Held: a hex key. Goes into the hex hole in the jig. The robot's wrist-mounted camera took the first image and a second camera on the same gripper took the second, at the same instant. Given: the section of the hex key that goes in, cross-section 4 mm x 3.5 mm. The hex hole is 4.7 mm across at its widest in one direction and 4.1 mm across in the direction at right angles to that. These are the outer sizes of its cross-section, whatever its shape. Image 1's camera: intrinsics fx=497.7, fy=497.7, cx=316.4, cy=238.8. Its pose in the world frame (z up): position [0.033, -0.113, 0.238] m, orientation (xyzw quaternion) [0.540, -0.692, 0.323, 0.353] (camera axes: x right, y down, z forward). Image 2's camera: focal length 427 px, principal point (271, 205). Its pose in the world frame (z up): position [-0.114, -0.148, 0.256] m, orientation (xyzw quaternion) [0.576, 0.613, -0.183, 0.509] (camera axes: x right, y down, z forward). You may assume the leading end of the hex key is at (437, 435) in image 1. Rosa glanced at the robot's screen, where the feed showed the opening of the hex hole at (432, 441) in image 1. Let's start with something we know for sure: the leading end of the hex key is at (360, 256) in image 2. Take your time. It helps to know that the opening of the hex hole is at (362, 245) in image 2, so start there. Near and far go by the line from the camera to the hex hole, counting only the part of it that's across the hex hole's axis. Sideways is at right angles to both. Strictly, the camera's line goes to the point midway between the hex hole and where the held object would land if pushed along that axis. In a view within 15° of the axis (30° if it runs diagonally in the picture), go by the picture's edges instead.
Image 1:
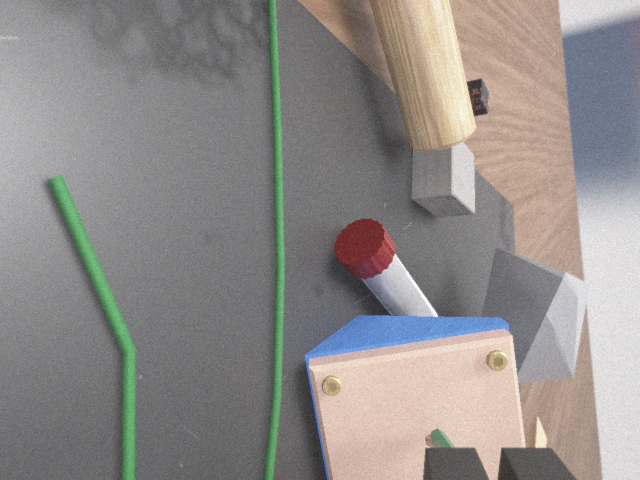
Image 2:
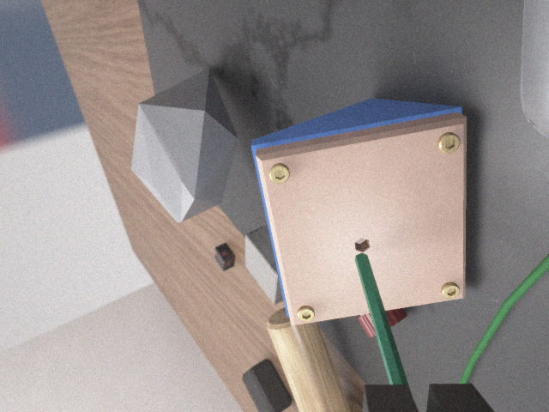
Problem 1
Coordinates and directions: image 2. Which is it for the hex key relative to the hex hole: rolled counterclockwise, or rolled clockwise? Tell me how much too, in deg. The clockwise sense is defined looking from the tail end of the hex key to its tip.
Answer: clockwise, 10 deg
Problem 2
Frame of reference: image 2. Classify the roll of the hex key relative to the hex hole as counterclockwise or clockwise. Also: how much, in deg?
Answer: clockwise, 10 deg
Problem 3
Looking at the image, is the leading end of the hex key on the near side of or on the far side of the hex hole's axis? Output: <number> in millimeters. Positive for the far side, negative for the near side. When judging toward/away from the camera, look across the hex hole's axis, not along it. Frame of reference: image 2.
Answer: 2.3
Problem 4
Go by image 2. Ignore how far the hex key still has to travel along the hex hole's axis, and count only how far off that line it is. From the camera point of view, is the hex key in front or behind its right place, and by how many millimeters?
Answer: Behind, 2.3 mm
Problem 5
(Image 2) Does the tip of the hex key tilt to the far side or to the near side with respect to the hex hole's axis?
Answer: near side
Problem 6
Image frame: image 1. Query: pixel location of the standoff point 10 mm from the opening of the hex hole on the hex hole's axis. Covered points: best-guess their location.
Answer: (441, 462)
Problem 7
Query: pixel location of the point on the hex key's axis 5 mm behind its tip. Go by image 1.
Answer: (440, 440)
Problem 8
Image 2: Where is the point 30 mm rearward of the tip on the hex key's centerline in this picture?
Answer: (388, 349)
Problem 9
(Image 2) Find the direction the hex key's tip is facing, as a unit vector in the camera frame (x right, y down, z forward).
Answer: [-0.06, -0.64, 0.76]
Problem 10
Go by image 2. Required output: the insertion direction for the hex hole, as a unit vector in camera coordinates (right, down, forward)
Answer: [-0.02, -0.42, 0.91]
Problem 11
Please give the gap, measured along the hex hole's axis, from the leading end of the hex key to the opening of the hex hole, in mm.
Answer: 1.9 mm
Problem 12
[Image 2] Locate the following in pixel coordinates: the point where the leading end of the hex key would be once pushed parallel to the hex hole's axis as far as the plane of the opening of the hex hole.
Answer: (359, 253)
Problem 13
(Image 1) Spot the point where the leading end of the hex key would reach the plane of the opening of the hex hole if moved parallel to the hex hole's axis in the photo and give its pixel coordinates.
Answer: (435, 431)
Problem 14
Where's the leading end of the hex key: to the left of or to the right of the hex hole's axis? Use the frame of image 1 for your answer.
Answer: right
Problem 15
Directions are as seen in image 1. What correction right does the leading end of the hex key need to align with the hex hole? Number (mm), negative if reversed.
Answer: -1.7
